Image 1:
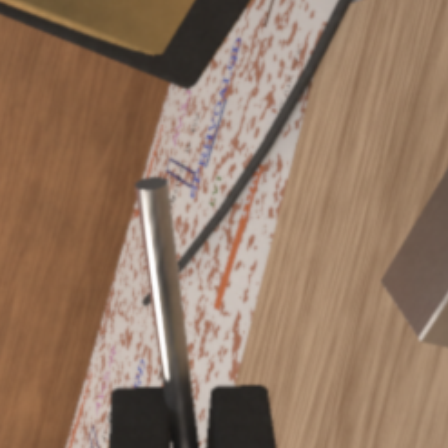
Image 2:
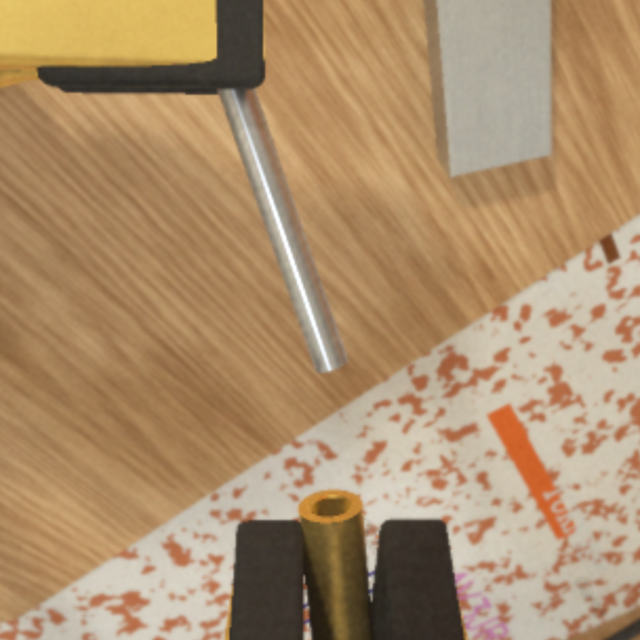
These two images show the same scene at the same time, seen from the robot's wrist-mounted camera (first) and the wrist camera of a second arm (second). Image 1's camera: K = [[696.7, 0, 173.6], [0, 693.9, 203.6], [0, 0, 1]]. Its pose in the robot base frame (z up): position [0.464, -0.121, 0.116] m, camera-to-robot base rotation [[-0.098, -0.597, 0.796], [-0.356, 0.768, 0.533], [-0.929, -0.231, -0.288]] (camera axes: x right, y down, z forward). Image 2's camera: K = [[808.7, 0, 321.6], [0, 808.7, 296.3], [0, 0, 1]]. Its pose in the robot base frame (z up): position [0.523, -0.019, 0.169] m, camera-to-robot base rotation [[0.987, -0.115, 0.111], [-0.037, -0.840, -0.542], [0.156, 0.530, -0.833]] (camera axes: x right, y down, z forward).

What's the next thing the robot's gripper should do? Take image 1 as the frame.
Swing the grasped piece's back end 9.0° left and 12.3° away from the camera, pivoting on its tip. Shift the grasped piece 1.9 mm right and 1.3 mm towards the camera. Then guide it straight in.

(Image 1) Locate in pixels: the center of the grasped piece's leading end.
(151, 183)

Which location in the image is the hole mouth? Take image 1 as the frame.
(174, 44)

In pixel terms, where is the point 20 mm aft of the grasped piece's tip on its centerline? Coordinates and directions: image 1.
(169, 320)

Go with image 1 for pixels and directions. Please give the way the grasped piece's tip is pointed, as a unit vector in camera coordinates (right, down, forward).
[-0.11, -0.91, -0.41]

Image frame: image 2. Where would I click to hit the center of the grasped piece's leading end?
(332, 365)

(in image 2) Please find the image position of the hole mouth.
(330, 505)

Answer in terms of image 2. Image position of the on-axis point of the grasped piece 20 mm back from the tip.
(275, 201)

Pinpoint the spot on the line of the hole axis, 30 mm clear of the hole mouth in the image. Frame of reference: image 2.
(309, 270)

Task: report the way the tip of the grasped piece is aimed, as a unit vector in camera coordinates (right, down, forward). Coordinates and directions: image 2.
[0.32, 0.94, 0.14]

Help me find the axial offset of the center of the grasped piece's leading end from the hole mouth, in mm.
18.8

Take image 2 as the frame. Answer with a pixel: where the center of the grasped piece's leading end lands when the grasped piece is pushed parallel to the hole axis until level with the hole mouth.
(344, 510)

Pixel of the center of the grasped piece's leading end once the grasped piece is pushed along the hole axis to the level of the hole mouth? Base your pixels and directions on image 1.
(156, 38)

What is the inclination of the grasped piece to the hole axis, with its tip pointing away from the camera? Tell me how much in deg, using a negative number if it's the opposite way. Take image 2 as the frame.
-6.4
